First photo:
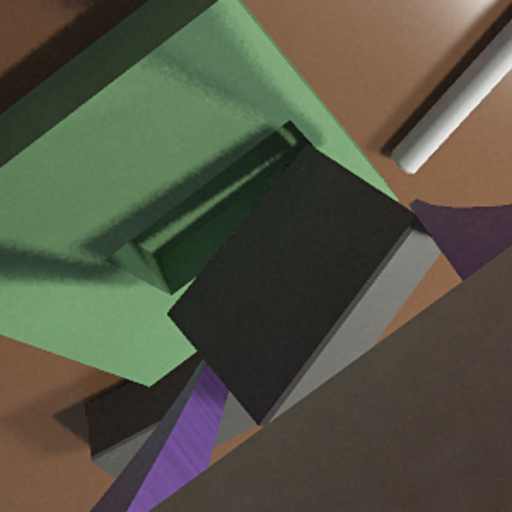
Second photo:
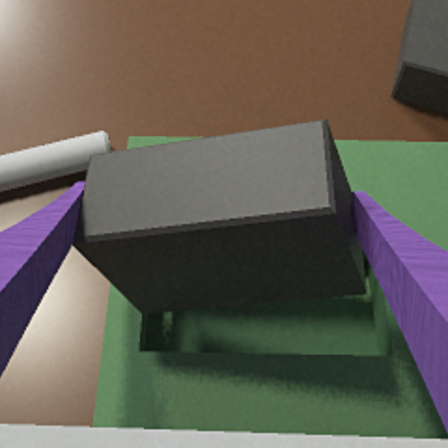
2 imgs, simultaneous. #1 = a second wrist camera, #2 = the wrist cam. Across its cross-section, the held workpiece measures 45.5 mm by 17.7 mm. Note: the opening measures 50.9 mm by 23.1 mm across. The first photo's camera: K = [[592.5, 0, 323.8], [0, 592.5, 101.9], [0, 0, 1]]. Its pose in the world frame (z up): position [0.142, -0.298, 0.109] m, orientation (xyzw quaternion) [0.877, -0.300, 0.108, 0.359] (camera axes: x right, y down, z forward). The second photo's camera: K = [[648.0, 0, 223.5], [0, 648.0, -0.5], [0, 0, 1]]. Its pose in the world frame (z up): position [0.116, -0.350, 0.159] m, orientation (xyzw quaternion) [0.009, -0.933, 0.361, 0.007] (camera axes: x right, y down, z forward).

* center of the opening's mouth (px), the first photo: (226, 213)
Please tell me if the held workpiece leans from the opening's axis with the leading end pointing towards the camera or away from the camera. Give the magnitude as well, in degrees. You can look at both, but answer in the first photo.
away, 2 deg
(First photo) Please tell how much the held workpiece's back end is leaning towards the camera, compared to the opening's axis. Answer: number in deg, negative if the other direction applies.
2
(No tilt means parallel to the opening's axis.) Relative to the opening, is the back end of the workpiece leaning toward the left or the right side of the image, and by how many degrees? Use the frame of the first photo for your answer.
Toward the right side, 19 degrees
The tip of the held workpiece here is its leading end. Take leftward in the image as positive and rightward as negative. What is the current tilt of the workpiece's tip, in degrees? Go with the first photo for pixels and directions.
19°
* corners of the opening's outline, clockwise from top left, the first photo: (104, 260), (290, 119), (336, 171), (171, 295)
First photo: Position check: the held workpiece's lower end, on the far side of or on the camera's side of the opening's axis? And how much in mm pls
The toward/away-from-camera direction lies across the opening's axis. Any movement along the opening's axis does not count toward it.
far side, 2.1 mm
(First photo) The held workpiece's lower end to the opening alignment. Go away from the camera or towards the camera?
towards
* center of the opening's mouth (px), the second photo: (264, 293)
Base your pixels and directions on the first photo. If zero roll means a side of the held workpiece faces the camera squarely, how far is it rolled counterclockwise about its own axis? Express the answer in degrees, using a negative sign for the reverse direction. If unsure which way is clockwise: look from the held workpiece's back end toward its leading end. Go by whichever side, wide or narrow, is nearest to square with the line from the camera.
2
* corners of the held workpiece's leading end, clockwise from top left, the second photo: (156, 235), (353, 212), (363, 291), (147, 310)
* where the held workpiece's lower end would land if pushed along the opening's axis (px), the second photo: (249, 276)
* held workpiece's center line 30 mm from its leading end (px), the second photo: (204, 187)
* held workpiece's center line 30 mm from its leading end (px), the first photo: (351, 321)
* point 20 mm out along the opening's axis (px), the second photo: (271, 257)
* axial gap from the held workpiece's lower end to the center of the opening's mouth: 8.8 mm
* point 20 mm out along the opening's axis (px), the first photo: (254, 281)
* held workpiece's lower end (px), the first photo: (257, 238)
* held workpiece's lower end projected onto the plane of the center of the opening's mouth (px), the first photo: (245, 211)
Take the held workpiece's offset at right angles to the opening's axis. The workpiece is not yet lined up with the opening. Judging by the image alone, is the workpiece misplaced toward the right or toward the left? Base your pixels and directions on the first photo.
Toward the right
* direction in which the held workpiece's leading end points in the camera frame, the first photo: [-0.67, -0.38, 0.64]
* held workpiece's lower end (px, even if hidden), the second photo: (251, 261)
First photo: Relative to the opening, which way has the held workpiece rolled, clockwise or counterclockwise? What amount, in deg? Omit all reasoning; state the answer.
clockwise, 1 deg
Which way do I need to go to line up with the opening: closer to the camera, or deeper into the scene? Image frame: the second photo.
Closer to the camera.
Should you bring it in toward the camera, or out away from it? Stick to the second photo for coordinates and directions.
In toward the camera
